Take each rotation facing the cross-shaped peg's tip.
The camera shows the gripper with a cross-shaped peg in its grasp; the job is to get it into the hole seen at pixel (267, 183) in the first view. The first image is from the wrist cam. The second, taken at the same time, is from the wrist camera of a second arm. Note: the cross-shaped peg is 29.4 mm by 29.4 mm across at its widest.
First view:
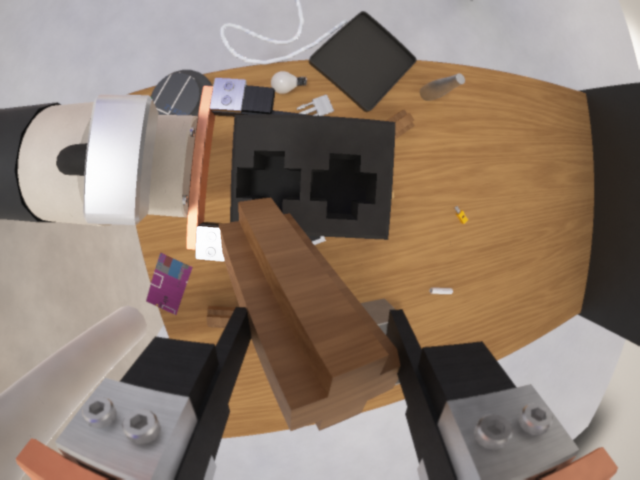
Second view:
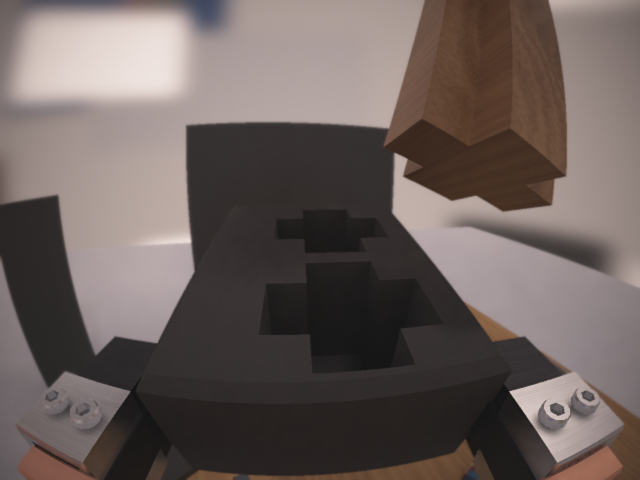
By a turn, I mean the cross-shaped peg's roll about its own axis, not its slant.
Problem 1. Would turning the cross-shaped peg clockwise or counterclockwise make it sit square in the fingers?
clockwise
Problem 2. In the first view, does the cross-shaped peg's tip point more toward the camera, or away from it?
away
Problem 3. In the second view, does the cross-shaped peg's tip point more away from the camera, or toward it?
toward
